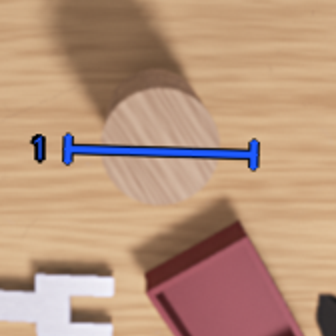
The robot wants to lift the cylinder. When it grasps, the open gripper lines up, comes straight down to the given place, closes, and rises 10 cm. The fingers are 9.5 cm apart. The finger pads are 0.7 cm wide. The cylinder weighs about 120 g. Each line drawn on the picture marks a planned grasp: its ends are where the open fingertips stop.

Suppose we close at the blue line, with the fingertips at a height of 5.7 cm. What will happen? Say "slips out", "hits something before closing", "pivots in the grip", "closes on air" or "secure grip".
secure grip
